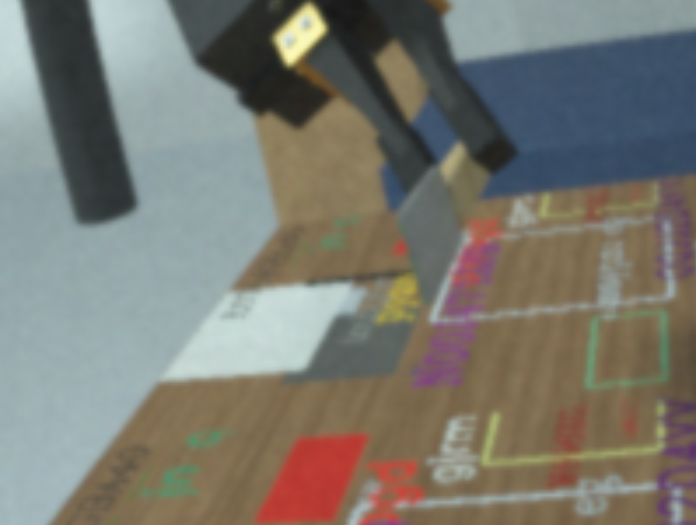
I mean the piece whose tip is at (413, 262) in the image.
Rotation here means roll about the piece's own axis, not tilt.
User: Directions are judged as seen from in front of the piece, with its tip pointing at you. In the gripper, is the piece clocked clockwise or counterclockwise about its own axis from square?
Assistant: Clockwise
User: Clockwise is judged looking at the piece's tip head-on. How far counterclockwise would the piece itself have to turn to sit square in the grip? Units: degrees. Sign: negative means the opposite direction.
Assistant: +26
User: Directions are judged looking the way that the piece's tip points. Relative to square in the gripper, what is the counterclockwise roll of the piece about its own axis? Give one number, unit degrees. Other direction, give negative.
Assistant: +26
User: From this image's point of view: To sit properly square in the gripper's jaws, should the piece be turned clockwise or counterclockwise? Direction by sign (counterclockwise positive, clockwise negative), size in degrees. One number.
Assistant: +26
